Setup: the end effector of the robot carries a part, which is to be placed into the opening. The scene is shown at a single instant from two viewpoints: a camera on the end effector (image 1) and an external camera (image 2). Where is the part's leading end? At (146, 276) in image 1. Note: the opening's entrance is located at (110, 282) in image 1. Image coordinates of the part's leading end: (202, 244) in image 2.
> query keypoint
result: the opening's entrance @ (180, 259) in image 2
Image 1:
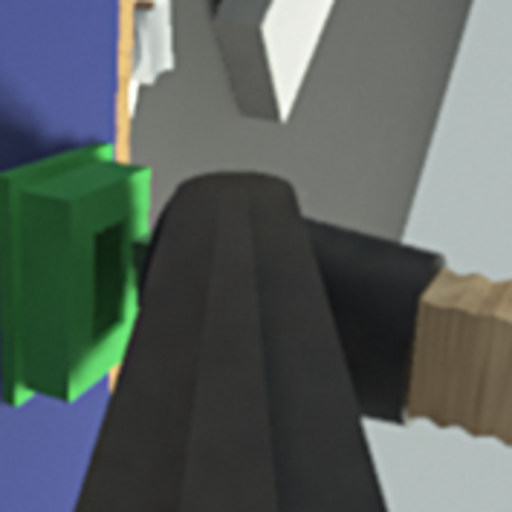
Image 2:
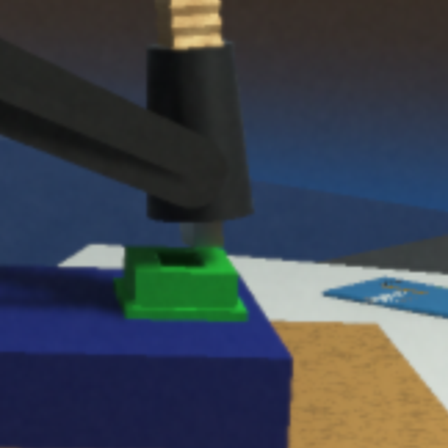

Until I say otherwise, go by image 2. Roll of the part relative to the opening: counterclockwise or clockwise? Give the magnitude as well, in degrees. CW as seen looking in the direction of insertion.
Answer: 6° counterclockwise

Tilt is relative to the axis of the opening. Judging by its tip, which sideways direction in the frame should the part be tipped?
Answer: Left

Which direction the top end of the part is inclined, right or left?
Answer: It is inclined to the left.

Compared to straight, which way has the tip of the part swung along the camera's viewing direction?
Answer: Toward the camera
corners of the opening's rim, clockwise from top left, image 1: (97, 236), (126, 221), (123, 322), (94, 343)
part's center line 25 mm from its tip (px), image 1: (300, 313)
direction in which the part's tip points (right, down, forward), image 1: [-0.88, -0.21, 0.42]
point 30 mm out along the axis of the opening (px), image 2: (186, 119)
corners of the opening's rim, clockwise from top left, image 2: (157, 251), (195, 252), (203, 267), (164, 266)
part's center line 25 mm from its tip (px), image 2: (194, 127)
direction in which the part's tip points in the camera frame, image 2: [0.06, 0.96, 0.26]
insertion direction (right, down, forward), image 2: [-0.05, 0.95, 0.30]
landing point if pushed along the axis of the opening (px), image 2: (201, 260)
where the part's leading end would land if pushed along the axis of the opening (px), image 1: (126, 272)

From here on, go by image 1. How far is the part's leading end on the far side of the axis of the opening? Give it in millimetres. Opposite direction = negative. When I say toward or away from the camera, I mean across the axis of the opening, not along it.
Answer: 4

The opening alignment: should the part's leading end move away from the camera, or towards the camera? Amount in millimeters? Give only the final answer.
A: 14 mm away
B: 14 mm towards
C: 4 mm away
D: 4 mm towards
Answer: D
